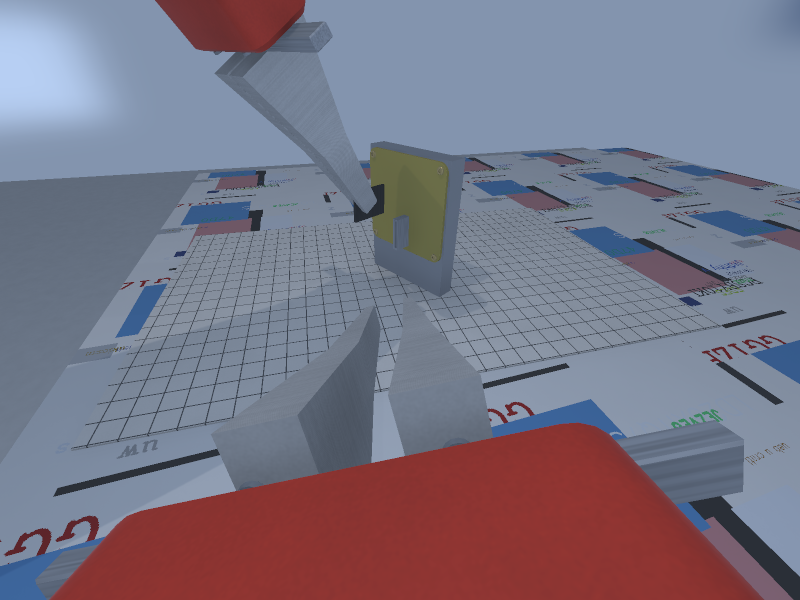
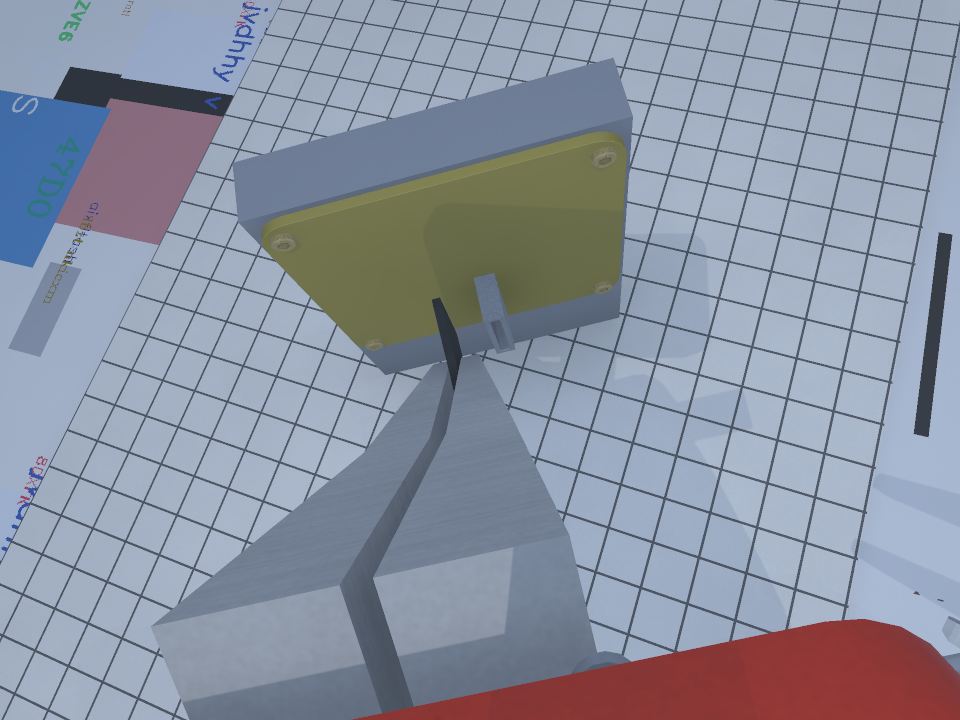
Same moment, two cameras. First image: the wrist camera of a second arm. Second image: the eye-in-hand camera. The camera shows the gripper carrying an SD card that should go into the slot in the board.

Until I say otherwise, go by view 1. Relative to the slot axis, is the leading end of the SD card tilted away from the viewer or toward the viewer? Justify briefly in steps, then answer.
If it were straight, the SD card would be seen about 50° from end-on
It's seen about 48° from end-on
Its tail end leans 50 - 48 = 2° toward the viewer, so its leading end points away from the viewer
Answer: away

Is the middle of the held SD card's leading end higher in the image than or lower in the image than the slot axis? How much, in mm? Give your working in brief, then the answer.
Leading end at (383, 198), slot at (395, 234)
Gap along the axis ≈ 2.6 mm
Pushed straight in, it lands at (385, 197)
Its miss has a component of 38.0 px toward the top of the picture
Scale that way ≈ 1.21 px/mm
Offset = 38.0 / 1.21 = 31.4 mm
Answer: 31.4 mm higher

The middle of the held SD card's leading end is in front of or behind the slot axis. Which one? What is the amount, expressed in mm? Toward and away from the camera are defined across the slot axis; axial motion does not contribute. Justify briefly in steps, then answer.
View 1: leading end at (383, 198), slot at (395, 234)
View 2: leading end at (444, 317), slot at (500, 336)
Let g be the gap along the axis, d the offset away from view 1's camera, and s the offset downward in view 1
s ≈ -31.4 mm
In view 1 it looks -1.9 mm out along the axis: 0.77 g + 0.63 d + 0.04 s = -1.9
In view 2 it looks -12.7 mm across the axis (right is positive): -0.86 d + 0.51 s = -12.7
Solving: g = 2.3 mm, d = -3.9 mm
Answer: 3.9 mm in front
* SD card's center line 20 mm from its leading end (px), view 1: (365, 204)
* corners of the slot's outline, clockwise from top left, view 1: (394, 221), (396, 221), (396, 248), (394, 247)
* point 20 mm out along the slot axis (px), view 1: (377, 241)
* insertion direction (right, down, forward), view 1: [0.71, -0.40, 0.58]
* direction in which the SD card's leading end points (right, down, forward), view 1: [0.68, -0.41, 0.61]
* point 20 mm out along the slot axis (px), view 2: (515, 400)
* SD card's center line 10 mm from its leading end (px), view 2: (453, 352)
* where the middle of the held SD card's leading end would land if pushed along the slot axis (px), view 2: (442, 308)
